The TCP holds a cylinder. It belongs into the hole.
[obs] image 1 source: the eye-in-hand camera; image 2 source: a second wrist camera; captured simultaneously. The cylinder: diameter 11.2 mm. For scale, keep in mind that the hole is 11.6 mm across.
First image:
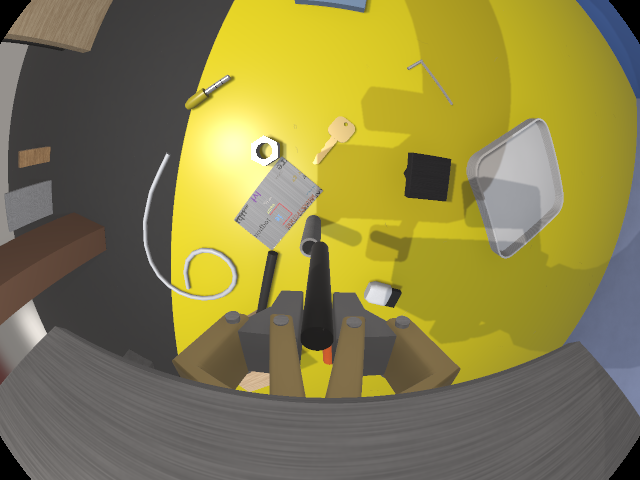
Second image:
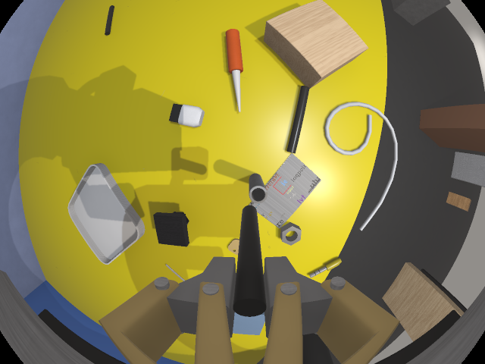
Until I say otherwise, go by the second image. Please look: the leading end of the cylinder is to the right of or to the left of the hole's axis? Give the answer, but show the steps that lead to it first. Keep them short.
Tip at (249, 212), hole at (258, 194)
Gap along the axis ≈ 20.5 mm
Pushed straight in, it lands at (249, 203)
Its miss has a component of 9.5 px left
Scale that way ≈ 1.17 px/mm
Offset = 9.5 / 1.17 = 8.1 mm
=> Left

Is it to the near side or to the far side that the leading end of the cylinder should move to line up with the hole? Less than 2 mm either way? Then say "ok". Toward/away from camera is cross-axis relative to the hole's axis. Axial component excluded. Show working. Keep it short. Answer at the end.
The second image: tip at (249, 212), hole at (258, 194)
The first image: tip at (320, 249), hole at (310, 248)
Let g be the gap along the axis, d the offset away from the second image's camera, and s the offset to the right in the second image
s ≈ -8.1 mm
In the second image it looks 11.5 mm out along the axis: 0.27 g + 0.96 d + 0.1 s = 11.5
In the first image it looks -0.1 mm out along the axis: 0.38 g - 0.91 d + 0.18 s = -0.1
Solving: g = 20.5 mm, d = 7.1 mm
=> Near side

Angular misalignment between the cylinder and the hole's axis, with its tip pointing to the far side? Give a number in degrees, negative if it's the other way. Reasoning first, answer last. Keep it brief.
If it were straight, the cylinder would be seen about 21° from end-on
It's seen about 23° from end-on
Its back end leans 23 - 21 = 2° to the far side, so its tip points to the near side
=> -2

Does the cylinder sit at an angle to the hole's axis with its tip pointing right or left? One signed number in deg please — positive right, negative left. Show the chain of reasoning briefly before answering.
Tip at (249, 212)
50 mm back along its center line: (249, 250)
If it were straight, that would be at (249, 248)
The difference has a component of 0.0 px right
At about 2.04 px/mm, that's 0.0 / 2.04 = 0.0 mm
Its back end leans asin(0.0 / 50) = 0° that way
=> 0
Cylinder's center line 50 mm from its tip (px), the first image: (318, 287)
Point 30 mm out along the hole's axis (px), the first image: (307, 265)
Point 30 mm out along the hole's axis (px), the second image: (260, 206)
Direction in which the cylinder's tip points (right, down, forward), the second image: [0.03, -0.23, 0.97]
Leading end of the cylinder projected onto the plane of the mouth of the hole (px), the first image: (320, 238)
